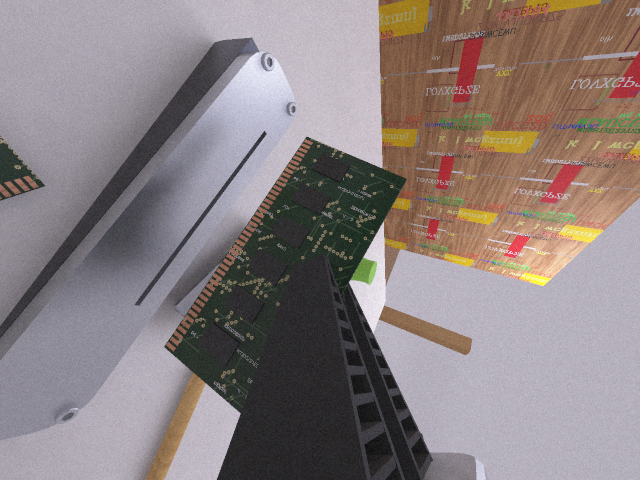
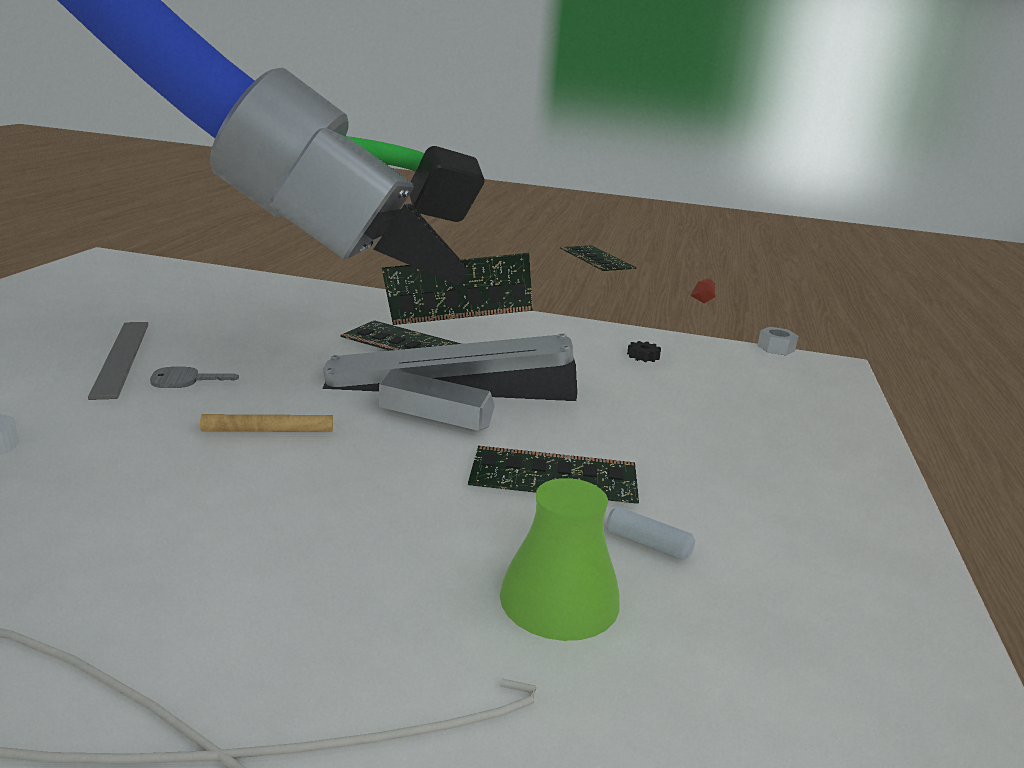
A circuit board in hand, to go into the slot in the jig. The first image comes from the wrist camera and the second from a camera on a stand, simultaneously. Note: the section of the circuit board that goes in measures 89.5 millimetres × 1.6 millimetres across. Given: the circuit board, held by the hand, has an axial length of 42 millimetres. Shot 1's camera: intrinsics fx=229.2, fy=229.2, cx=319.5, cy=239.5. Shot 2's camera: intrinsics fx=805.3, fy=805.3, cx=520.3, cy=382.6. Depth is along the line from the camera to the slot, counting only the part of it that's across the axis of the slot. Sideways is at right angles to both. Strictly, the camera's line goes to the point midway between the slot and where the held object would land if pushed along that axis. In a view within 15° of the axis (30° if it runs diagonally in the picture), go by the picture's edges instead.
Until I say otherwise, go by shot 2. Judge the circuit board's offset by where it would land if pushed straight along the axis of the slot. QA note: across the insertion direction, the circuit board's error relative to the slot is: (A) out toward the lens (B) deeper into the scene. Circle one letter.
B
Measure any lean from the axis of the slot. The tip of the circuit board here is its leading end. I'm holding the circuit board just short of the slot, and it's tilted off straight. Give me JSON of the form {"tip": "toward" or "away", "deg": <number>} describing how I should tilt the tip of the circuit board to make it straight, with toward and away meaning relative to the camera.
{"tip": "toward", "deg": 15.0}
